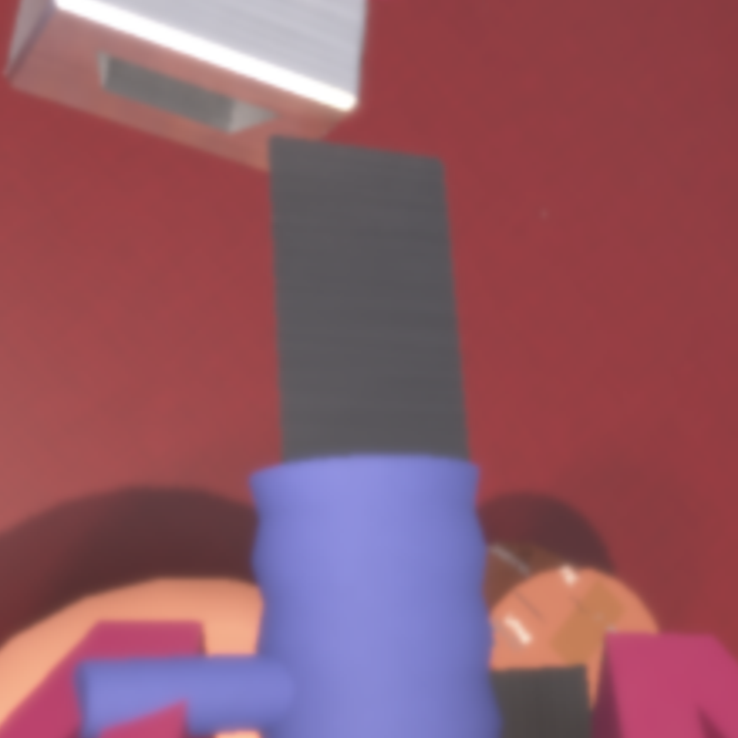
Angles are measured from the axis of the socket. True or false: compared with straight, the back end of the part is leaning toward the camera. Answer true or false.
false
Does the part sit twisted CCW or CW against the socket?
It sits twisted 3.6° CCW.
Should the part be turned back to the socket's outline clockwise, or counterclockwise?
clockwise
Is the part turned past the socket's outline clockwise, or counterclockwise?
counterclockwise
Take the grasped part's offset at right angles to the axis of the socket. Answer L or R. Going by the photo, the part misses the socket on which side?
R
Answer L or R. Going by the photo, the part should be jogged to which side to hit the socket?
L
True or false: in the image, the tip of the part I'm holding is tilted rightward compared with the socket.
False
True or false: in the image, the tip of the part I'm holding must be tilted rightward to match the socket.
True
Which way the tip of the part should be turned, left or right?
It should be turned to the right.
